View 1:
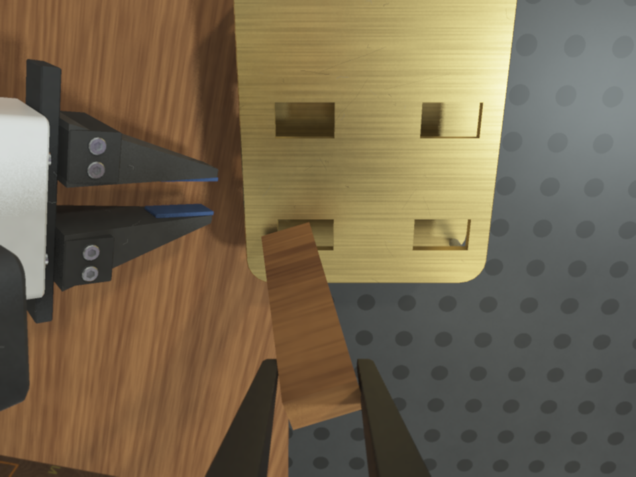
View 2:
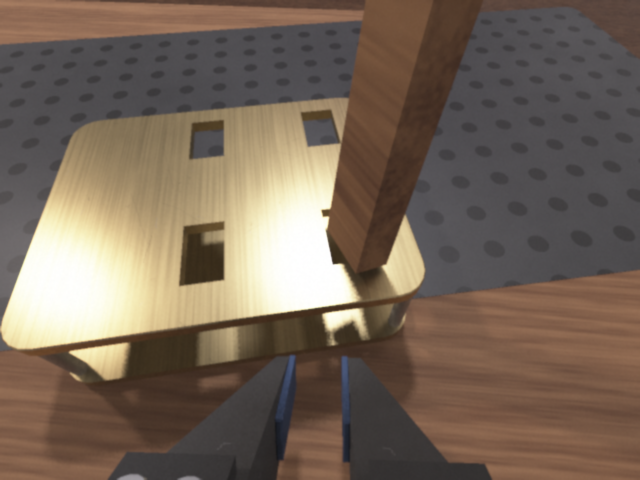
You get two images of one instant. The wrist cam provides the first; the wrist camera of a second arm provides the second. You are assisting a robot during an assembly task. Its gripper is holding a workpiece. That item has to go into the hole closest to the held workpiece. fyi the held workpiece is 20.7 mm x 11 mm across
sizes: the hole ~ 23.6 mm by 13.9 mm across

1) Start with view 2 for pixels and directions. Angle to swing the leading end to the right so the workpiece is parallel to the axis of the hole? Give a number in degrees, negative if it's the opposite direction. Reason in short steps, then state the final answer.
Leading end at (355, 245)
50 mm back along its center line: (395, 90)
If it were straight, that would be at (373, 109)
The difference has a component of 21.2 px to the right
At about 4.66 px/mm, that's 21.2 / 4.66 = 4.5 mm
Its tail end leans asin(4.5 / 50) = 5° that way, so its leading end points to the left
Final answer: 5
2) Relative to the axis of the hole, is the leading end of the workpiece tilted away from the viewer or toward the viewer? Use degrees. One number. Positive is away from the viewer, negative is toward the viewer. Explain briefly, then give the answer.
If it were straight, the workpiece would be seen about 35° from end-on
It's seen about 46° from end-on
Its tail end leans 46 - 35 = 11° away from the viewer, so its leading end points toward the viewer
Final answer: -11
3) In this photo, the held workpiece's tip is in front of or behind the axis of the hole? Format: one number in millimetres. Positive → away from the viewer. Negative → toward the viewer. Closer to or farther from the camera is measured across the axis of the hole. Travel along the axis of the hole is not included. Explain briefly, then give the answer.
View 2: leading end at (355, 245), hole at (346, 233)
View 1: leading end at (288, 240), hole at (305, 235)
Let g be the gap along the axis, d the offset away from view 2's camera, and s the offset to the right in view 2
s ≈ 3.5 mm
In view 2 it looks -3.7 mm out along the axis: 0.6 g + 0.8 d - 0.02 s = -3.7
In view 1 it looks -6.9 mm across the axis (right is positive): 0.97 d - 0.23 s = -6.9
Solving: g = 2.3 mm, d = -6.3 mm
Final answer: -6.3
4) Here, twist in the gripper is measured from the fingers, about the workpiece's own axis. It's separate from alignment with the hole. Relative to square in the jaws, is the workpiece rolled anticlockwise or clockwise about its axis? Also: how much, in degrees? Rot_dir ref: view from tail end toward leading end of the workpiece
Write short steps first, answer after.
Across its leading end, its midline runs from (340, 249) to (370, 242)
Square in the fingers, that would run from (338, 246) to (371, 245)
So it's rolled about 14° anticlockwise
Final answer: 14 degrees anticlockwise
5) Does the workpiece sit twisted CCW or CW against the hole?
It sits twisted 15° CCW.
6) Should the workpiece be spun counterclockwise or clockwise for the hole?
Clockwise
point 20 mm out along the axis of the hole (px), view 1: (304, 252)
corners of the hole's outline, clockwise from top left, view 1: (277, 219), (333, 219), (333, 250), (278, 250)
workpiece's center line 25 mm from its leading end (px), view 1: (295, 272)
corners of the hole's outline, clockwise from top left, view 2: (320, 209), (358, 204), (374, 259), (332, 265)
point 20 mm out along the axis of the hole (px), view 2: (350, 192)
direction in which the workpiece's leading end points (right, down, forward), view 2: [-0.11, 0.71, 0.70]
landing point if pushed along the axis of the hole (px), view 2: (354, 249)
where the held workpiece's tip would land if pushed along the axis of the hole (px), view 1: (289, 238)
